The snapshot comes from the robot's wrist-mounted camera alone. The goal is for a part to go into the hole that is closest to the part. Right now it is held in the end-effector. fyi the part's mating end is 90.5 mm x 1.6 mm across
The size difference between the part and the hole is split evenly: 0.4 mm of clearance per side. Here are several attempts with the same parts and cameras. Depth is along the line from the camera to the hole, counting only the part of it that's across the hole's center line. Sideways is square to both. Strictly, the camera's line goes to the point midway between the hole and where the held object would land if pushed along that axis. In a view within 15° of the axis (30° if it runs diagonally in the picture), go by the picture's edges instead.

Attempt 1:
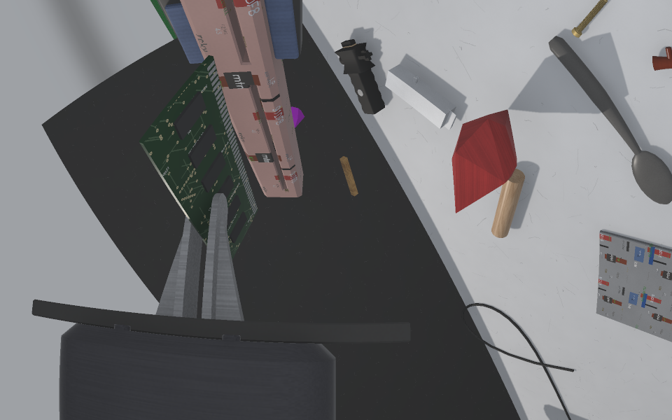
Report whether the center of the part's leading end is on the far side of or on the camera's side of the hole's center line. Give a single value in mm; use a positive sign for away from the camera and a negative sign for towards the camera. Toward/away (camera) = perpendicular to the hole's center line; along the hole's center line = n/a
-22.5
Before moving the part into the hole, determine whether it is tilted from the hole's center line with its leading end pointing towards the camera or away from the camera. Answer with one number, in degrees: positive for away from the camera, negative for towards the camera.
+4
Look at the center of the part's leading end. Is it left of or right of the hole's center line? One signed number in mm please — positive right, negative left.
-13.6
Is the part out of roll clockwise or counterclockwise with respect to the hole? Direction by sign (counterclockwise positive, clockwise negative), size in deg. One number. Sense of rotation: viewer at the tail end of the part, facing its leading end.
0
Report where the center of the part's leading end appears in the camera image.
[238, 150]

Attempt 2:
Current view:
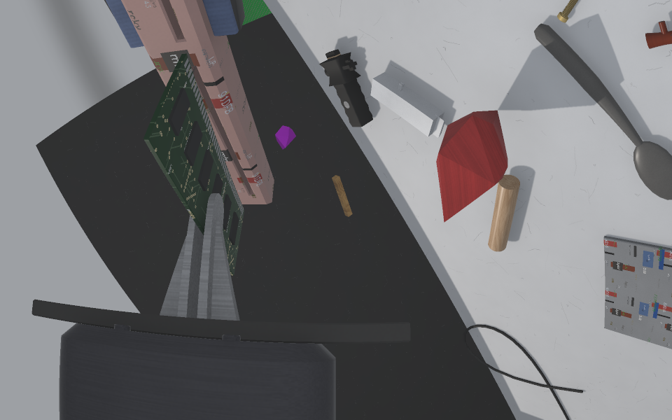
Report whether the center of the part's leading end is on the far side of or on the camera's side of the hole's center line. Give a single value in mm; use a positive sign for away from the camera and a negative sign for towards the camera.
-9.6
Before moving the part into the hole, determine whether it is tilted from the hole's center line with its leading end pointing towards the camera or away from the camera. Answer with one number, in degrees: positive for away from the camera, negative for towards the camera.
+5
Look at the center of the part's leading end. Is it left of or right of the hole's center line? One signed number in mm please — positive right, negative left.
-3.4
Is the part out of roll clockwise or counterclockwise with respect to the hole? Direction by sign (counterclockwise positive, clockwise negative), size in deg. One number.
-1
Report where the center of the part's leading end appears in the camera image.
[218, 149]

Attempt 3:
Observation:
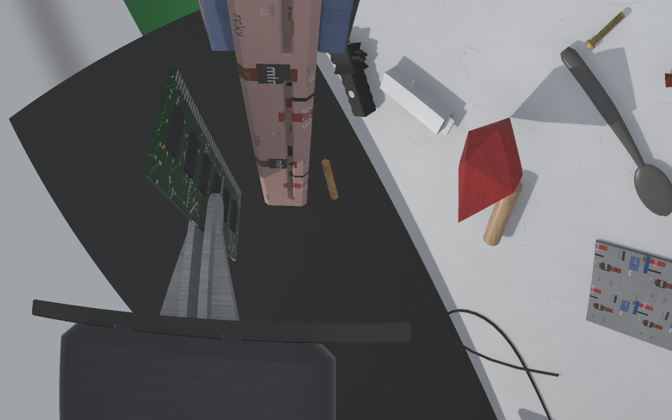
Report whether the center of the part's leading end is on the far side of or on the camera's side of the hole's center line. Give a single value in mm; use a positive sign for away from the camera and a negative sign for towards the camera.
-6.3
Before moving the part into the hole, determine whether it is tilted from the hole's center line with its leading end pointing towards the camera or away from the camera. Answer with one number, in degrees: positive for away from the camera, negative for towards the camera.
0
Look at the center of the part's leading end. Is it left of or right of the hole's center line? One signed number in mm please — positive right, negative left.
-28.7
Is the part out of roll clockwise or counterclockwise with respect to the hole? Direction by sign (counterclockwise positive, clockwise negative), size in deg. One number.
+4
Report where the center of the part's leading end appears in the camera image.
[214, 145]

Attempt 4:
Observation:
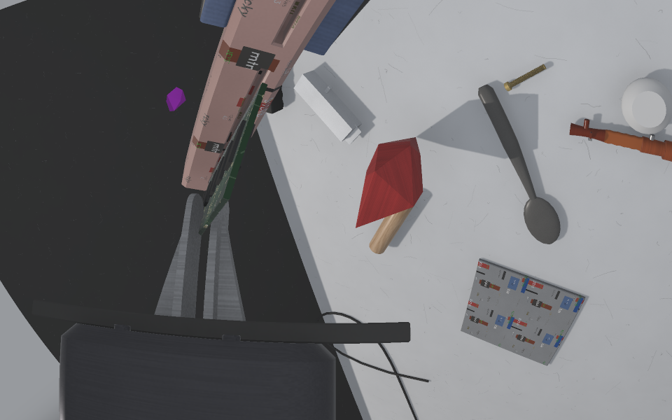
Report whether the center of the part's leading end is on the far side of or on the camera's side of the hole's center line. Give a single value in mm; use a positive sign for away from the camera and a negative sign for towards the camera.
-7.9
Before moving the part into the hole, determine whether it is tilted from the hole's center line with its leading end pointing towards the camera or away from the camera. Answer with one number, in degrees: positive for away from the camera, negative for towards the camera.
-4
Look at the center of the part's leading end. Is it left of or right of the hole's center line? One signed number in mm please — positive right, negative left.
+0.1
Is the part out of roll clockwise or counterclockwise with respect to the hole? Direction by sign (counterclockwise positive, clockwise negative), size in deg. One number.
-1
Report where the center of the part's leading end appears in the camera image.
[229, 145]

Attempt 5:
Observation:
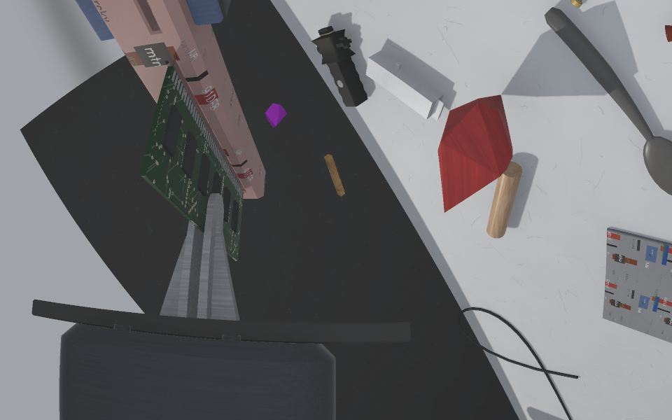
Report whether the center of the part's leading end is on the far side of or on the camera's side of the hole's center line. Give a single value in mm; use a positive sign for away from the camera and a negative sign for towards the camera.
0.0
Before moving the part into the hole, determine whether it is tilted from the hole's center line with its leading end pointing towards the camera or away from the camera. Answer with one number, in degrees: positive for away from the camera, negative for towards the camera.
0
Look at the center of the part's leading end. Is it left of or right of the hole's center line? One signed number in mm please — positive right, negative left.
0.0
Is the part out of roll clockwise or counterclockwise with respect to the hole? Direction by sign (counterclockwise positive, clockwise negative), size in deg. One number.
0
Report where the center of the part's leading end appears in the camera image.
[214, 145]

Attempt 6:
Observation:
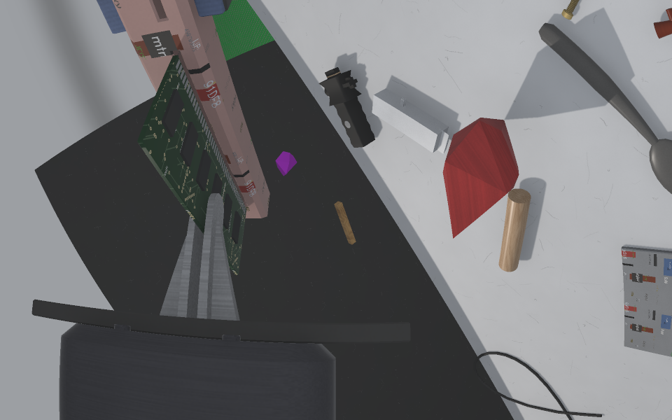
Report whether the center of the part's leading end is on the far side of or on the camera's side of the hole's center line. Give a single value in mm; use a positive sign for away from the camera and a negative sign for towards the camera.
+0.3
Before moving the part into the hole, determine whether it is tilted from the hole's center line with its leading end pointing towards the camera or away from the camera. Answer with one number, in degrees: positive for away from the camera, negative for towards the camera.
0
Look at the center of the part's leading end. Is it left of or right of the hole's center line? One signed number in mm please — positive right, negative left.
+0.1
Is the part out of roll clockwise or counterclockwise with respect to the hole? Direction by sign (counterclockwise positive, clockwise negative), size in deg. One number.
0
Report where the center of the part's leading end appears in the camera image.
[216, 149]

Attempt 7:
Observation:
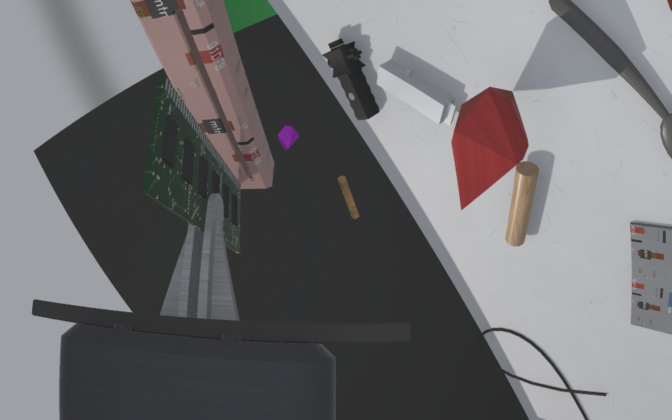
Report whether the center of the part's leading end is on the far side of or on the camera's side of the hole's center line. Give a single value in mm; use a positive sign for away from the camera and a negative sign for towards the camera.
+7.9
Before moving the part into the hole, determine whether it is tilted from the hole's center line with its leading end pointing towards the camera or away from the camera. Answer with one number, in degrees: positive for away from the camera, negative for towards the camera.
-9
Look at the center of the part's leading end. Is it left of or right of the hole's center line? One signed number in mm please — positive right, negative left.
-1.0
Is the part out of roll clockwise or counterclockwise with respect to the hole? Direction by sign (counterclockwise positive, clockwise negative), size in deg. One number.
-2
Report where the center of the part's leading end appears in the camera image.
[210, 144]

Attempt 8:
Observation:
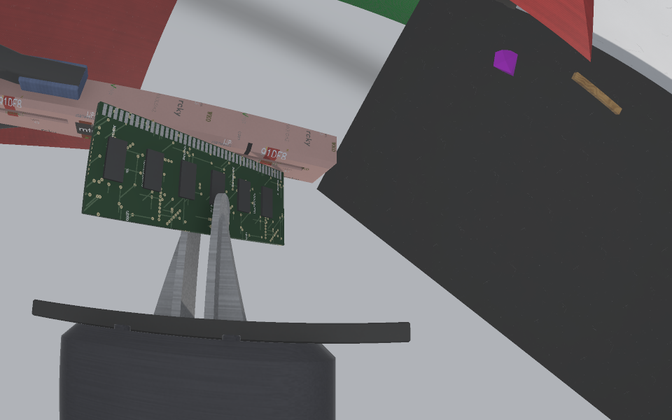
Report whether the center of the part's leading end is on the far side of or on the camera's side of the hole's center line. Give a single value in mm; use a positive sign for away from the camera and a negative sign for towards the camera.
-16.2
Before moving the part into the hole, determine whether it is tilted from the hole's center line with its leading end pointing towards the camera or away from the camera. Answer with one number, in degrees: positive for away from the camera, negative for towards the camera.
-7
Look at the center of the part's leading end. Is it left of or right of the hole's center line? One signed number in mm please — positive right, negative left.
+2.9
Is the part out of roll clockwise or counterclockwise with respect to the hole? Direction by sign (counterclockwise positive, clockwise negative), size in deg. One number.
-32
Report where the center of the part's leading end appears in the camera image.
[208, 143]
